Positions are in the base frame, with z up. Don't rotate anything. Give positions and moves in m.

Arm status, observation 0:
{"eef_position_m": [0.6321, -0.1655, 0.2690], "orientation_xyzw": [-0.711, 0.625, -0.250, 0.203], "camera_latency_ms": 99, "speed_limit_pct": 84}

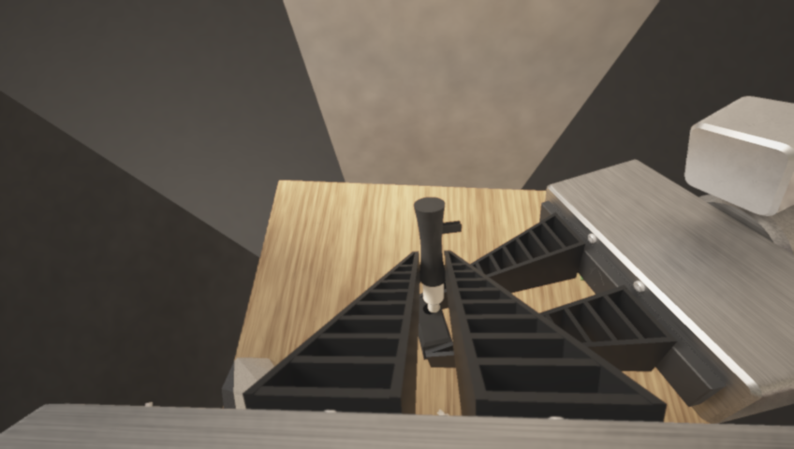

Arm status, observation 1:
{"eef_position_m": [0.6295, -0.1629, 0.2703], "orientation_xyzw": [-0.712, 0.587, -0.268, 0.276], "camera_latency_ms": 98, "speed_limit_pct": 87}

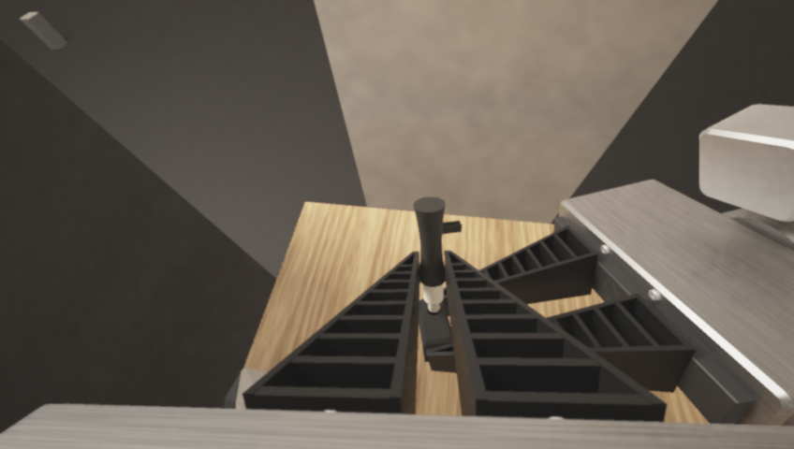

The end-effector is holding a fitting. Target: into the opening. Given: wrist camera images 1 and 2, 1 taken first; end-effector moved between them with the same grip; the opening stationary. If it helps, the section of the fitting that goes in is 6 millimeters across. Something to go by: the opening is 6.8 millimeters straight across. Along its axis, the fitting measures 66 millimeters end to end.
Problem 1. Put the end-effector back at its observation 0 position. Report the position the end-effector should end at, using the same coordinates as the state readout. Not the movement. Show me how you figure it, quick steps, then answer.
Now at [0.6295, -0.1629, 0.2703]
Move by [0.0026, -0.0026, -0.0013]
x: 0.6295 + 0.0026 = 0.6321
y: -0.1629 - 0.0026 = -0.1655
z: 0.2703 - 0.0013 = 0.2690
Answer: [0.6321, -0.1655, 0.2690]
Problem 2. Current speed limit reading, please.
87%
